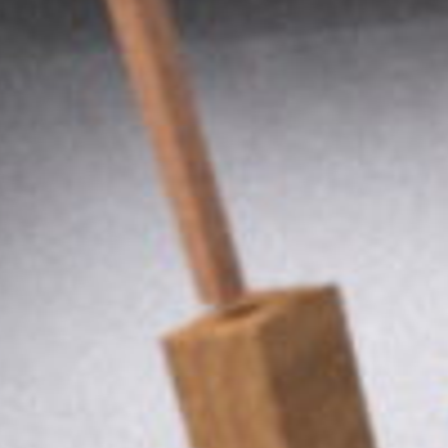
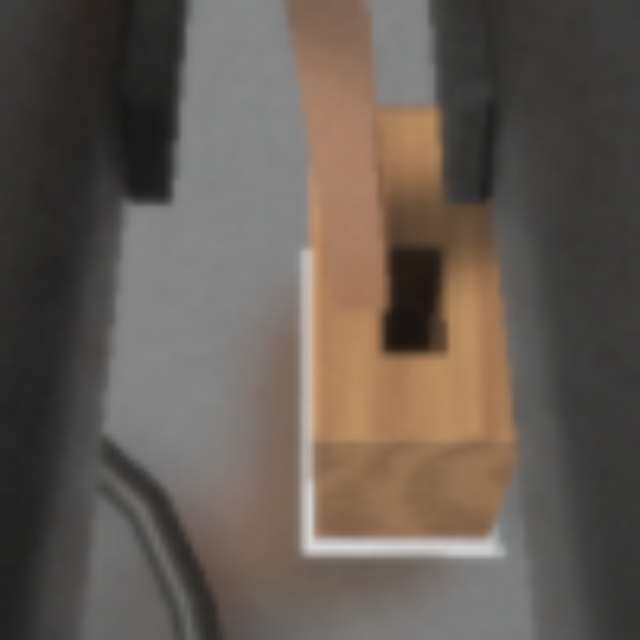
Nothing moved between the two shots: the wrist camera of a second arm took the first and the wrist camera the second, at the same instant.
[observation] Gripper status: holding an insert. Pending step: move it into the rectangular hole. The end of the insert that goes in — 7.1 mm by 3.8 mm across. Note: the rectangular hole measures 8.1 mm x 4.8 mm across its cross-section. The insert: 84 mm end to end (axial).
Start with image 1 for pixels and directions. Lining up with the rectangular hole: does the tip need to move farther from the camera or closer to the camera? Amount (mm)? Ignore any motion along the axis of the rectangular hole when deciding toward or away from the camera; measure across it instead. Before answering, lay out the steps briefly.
Image 1: tip at [224, 300], rectangular hole at [241, 312]
Image 2: tip at [361, 263], rectangular hole at [413, 301]
Let g be the gap along the axis, d the offset away from image 1's camera, and s the offset to the right in image 1
s ≈ -1.9 mm
In image 1 it looks 2.2 mm out along the axis: 0.98 g + 0.19 d = 2.2
In image 2 it looks 2.1 mm out along the axis: 0.27 g + 0.73 d + 0.63 s = 2.1
Solving: g = 1.5 mm, d = 4.0 mm
=> 4.0 mm closer
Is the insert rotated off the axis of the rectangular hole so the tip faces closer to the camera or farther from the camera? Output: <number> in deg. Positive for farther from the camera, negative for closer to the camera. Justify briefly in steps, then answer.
If it were straight, the insert would be seen about 80° from end-on
It's seen about 82° from end-on
Its rear end leans 82 - 80 = 2° farther from the camera, so its tip points closer to the camera
=> -2
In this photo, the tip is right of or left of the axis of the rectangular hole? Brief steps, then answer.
Tip at [224, 300], rectangular hole at [241, 312]
Gap along the axis ≈ 1.5 mm
Pushed straight in, it lands at [227, 310]
Its miss has a component of 13.4 px left
Scale that way ≈ 7.17 px/mm
Offset = 13.4 / 7.17 = 1.9 mm
=> Left
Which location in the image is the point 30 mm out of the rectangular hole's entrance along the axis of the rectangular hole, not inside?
[185, 94]
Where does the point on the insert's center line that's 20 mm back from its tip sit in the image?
[183, 158]
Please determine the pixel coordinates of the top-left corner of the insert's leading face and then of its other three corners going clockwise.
[200, 307], [226, 295], [248, 292], [223, 304]
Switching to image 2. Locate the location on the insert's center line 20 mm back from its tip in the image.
[350, 167]
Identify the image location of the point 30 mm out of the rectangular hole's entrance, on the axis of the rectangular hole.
[428, 166]
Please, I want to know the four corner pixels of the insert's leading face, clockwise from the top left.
[335, 217], [386, 216], [388, 311], [336, 312]
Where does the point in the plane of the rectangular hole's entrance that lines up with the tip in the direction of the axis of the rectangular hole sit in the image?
[361, 269]
